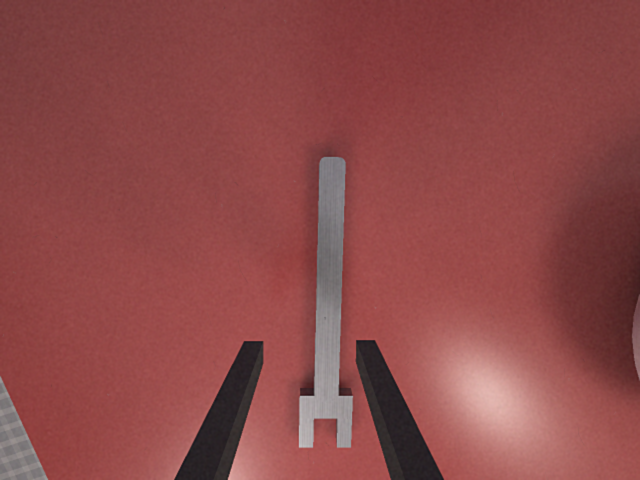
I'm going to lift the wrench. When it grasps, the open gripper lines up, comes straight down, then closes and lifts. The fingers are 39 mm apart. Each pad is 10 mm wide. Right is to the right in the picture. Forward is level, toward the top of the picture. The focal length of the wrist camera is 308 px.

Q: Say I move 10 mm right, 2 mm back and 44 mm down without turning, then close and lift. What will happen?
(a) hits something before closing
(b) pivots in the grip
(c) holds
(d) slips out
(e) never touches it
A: c

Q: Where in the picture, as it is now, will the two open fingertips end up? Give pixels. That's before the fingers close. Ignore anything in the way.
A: (293, 318) and (361, 318)
